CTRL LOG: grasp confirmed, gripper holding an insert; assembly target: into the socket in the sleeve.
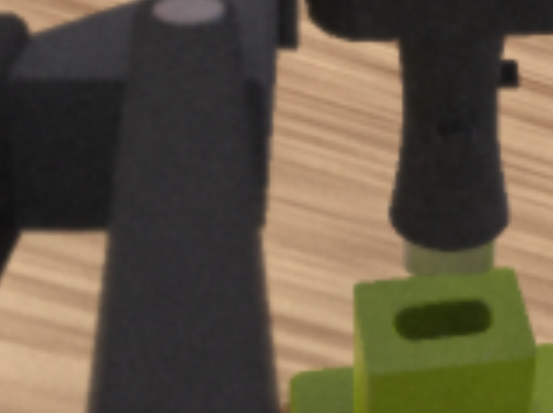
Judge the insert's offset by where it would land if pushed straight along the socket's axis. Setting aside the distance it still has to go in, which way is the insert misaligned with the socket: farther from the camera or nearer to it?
Nearer
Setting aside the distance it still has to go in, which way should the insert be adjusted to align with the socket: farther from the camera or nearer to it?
Farther
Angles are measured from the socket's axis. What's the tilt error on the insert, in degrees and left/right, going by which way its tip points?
1.5° right
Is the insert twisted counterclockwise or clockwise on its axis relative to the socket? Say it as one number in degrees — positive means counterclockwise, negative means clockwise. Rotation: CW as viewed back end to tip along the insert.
-6.2
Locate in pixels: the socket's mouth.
(443, 318)
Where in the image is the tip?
(448, 262)
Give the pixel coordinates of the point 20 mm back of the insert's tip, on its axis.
(449, 138)
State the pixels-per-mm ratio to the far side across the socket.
6.9
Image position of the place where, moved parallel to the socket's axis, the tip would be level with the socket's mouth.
(445, 329)
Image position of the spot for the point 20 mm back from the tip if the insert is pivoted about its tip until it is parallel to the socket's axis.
(454, 136)
